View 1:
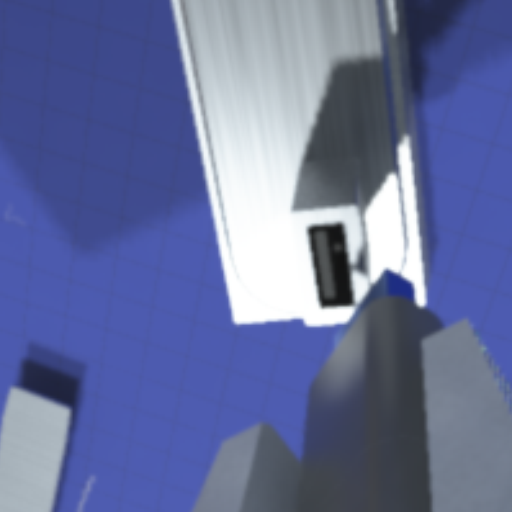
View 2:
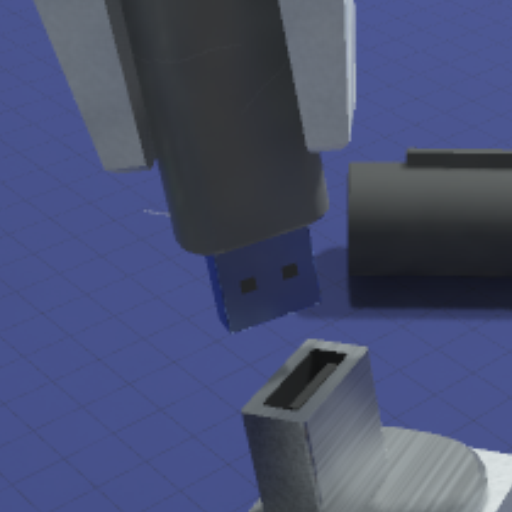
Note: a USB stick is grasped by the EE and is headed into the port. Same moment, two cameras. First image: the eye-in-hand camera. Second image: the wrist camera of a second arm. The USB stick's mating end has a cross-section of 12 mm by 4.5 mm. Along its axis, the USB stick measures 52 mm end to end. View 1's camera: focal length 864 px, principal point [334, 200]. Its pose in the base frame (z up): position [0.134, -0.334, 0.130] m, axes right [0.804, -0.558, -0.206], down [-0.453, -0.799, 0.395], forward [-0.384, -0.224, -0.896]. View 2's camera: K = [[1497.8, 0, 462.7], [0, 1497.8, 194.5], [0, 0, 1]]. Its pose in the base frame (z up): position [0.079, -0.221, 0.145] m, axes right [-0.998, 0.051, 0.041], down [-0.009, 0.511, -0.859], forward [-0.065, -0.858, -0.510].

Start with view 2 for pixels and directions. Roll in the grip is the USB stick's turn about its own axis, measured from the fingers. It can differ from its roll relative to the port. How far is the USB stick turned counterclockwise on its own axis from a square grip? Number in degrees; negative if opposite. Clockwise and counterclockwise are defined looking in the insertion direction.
+27
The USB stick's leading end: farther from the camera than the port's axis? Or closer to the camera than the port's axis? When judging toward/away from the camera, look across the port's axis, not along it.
Farther
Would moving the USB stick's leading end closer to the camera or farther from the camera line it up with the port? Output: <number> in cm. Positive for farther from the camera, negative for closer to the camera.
-0.55
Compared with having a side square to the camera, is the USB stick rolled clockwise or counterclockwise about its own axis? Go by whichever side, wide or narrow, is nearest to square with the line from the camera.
Counterclockwise
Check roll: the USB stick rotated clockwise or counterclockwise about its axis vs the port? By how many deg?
Clockwise, 39°
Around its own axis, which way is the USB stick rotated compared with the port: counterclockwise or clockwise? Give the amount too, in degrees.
Clockwise, 39°
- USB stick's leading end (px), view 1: [374, 309]
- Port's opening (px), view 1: [331, 267]
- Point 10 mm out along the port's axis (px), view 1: [328, 305]
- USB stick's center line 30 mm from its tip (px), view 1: [378, 474]
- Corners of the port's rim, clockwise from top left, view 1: [305, 225], [345, 220], [356, 307], [318, 311]
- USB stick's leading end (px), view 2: [271, 311]
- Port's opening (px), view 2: [305, 378]
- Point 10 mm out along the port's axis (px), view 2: [291, 307]
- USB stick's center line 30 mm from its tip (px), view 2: [224, 83]
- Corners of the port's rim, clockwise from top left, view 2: [313, 348], [349, 353], [298, 411], [260, 405]
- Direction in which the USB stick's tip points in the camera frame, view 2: [0.12, 0.89, 0.44]
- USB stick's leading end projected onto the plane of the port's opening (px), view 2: [281, 360]
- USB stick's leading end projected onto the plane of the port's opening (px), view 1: [374, 282]
